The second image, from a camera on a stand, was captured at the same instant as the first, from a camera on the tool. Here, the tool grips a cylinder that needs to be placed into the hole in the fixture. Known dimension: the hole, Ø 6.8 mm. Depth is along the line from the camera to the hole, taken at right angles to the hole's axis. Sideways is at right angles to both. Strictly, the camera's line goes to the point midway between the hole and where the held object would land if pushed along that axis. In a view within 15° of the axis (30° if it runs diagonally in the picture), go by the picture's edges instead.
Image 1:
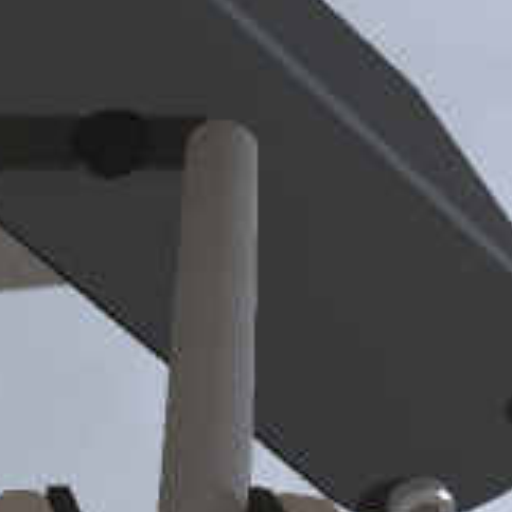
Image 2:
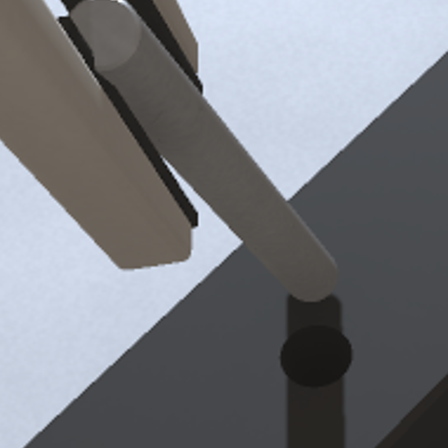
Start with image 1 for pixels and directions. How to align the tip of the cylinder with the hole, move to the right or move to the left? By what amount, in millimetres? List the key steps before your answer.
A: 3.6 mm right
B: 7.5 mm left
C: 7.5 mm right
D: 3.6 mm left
Tip at [222, 148], hole at [111, 144]
Gap along the axis ≈ 1.0 mm
Pushed straight in, it lands at [218, 141]
Its miss has a component of 97.7 px to the right
Scale that way ≈ 13.06 px/mm
Offset = 97.7 / 13.06 = 7.5 mm
=> B
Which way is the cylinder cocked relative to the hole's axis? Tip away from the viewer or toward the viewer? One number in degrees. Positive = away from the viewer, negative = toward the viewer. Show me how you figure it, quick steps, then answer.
Tip at [222, 148]
30 mm back along its center line: [211, 358]
If it were straight, that would be at [362, 408]
The difference has a component of 80.8 px toward the viewer
At about 11.32 px/mm, that's 80.8 / 11.32 = 7.1 mm
Its tail end leans asin(7.1 / 30) = 14° that way, so its tip points away from the viewer
=> 14
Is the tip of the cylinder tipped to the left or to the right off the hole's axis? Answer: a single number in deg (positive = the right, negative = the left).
14
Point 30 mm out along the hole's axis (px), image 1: [229, 401]
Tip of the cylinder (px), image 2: [311, 275]
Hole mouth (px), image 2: [316, 356]
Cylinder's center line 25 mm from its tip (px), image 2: [254, 210]
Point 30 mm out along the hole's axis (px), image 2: [277, 173]
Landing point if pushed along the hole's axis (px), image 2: [312, 281]
